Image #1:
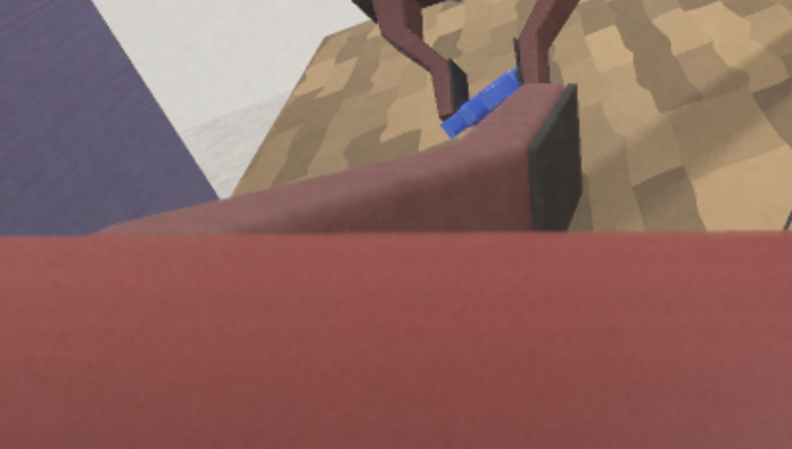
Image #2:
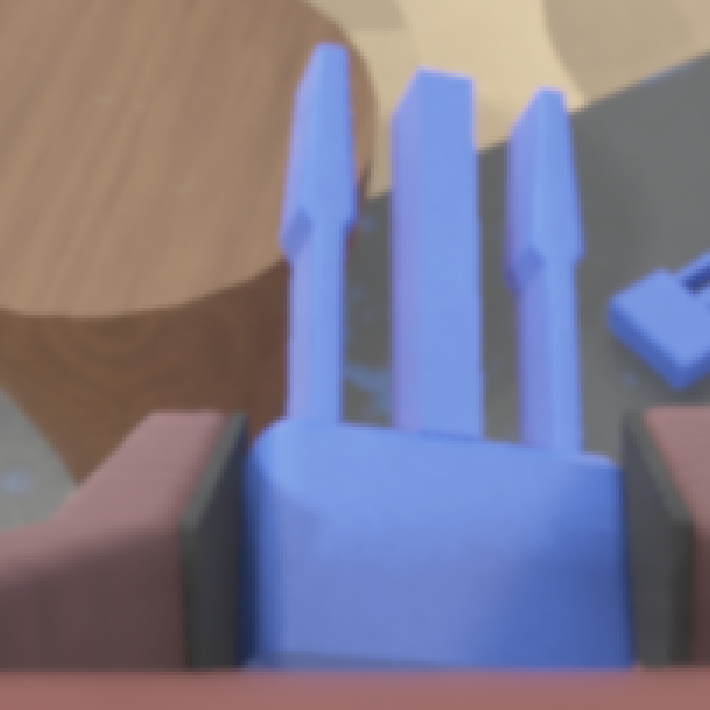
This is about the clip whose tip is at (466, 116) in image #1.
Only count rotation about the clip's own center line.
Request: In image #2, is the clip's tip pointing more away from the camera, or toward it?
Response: Away
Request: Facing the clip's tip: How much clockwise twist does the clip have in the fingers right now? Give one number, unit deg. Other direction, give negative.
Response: -19
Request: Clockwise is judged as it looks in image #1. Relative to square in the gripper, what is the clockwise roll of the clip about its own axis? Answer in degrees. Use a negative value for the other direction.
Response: -19
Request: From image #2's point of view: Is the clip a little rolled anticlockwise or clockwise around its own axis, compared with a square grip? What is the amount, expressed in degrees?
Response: 19° clockwise
